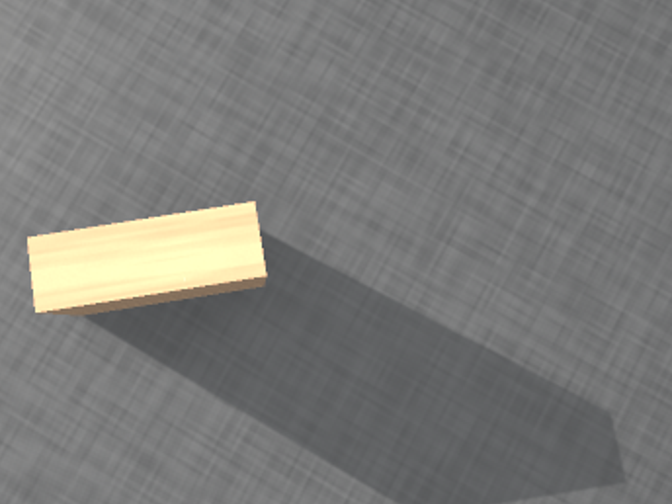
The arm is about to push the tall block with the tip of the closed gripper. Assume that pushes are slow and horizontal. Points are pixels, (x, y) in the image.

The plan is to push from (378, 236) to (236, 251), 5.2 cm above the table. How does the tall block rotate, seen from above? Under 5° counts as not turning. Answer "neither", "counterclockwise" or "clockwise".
neither

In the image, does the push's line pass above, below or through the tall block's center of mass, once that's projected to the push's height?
Through it

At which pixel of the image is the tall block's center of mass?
(158, 264)
